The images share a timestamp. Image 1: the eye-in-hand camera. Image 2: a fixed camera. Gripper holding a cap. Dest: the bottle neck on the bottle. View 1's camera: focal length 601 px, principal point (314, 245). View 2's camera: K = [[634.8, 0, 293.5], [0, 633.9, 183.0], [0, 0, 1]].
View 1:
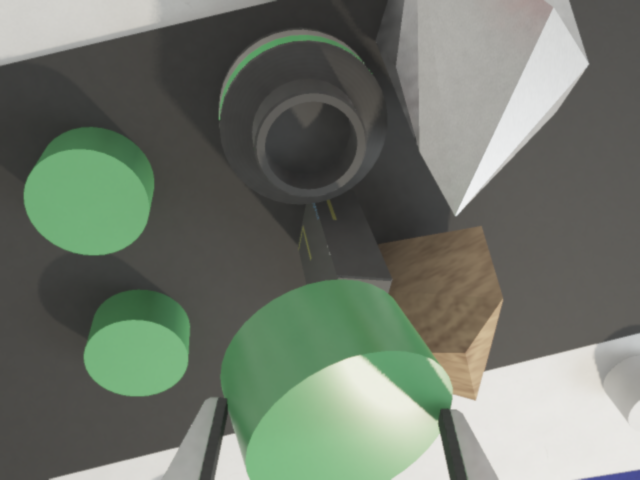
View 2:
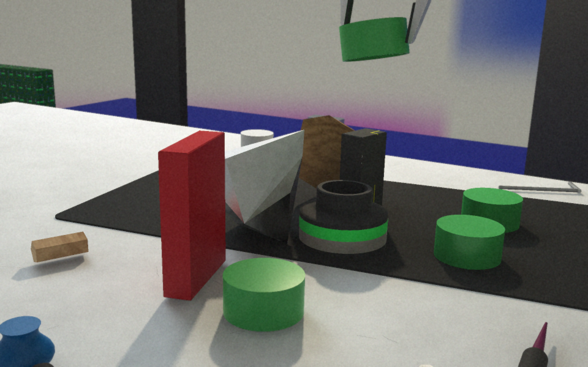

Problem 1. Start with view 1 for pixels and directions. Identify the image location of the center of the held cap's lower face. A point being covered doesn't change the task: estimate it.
(316, 357)
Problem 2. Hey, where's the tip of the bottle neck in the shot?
(311, 147)
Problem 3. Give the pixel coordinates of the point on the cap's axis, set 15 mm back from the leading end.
(340, 407)
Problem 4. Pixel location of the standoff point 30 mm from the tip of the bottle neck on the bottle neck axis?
(325, 186)
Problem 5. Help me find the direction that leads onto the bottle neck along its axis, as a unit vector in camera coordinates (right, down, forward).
[-0.14, -0.52, 0.84]
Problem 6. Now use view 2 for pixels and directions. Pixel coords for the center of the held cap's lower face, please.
(375, 57)
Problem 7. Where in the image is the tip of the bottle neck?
(344, 187)
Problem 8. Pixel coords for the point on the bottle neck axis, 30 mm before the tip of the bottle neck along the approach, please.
(346, 144)
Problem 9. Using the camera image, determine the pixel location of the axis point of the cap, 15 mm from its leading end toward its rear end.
(373, 34)
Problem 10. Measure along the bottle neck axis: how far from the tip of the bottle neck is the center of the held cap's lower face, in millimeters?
87 mm
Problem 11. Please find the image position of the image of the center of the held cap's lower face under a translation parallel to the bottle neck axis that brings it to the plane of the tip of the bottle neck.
(368, 185)
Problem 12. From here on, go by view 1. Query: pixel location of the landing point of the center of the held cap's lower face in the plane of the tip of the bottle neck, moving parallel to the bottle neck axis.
(280, 187)
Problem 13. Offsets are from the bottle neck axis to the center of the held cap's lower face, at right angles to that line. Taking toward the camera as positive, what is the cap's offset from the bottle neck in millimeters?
-12 mm
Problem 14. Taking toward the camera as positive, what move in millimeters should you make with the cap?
12 mm
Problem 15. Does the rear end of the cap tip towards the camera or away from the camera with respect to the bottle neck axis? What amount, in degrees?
6° away
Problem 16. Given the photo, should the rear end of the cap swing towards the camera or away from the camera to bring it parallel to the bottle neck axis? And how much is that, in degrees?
6° towards
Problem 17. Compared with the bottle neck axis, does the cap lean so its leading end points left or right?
left
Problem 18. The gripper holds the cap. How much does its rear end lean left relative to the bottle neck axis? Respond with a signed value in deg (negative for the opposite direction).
-10
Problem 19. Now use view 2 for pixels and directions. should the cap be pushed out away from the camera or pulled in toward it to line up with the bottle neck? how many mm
pulled in toward the camera, 8 mm
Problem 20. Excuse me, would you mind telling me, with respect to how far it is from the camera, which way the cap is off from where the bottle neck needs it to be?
Too far from the camera
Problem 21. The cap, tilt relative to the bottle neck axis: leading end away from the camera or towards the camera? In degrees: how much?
8° towards
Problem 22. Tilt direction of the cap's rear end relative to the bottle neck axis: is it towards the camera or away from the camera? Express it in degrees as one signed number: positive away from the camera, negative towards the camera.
8
